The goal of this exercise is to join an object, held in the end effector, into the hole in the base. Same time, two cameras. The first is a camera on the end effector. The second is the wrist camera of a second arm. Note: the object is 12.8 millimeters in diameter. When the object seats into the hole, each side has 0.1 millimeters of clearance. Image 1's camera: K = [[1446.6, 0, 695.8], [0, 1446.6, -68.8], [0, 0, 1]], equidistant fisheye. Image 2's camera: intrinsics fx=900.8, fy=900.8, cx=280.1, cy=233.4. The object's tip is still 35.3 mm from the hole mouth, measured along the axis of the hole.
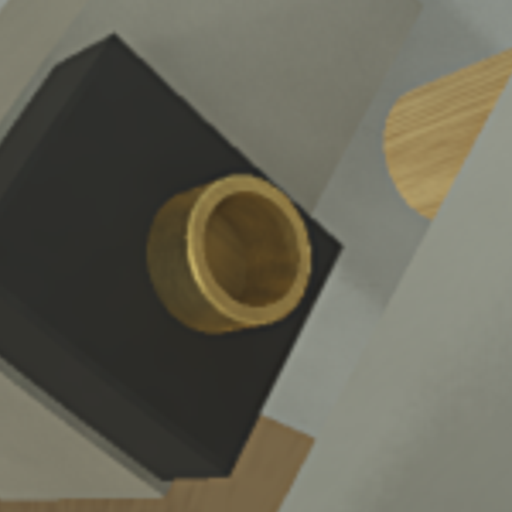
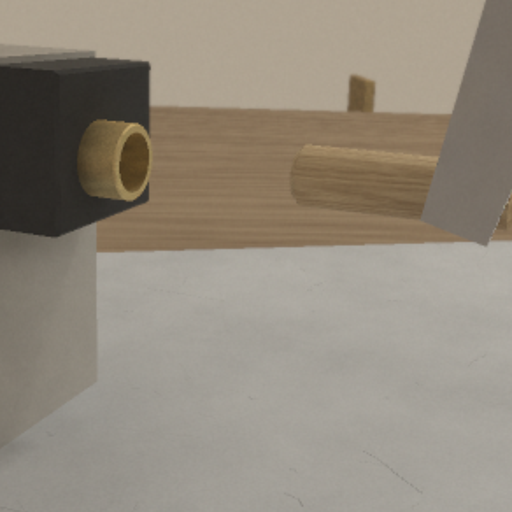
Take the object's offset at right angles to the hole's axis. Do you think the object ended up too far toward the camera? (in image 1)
Yes

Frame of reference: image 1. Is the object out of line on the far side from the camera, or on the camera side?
On the camera side, 3.4 mm.

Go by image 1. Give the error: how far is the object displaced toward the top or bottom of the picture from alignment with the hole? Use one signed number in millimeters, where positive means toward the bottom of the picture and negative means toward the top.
-3.7 mm

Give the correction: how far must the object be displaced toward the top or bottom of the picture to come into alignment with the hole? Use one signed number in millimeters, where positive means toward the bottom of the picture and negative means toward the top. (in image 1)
+3.7 mm

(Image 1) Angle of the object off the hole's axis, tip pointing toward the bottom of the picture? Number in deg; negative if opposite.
2

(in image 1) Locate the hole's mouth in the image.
[252, 249]

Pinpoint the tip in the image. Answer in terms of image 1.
[429, 158]

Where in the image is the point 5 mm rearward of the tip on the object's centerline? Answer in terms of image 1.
[464, 145]

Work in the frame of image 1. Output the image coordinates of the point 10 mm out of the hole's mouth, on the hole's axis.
[305, 234]

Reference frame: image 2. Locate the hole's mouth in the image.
[134, 162]

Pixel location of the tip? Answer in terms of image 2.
[297, 174]

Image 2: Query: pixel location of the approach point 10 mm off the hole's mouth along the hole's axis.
[176, 167]

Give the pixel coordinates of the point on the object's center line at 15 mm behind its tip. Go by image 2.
[367, 182]

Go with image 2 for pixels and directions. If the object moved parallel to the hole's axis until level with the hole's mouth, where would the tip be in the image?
[145, 157]

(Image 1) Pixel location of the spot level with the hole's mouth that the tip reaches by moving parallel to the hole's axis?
[219, 223]
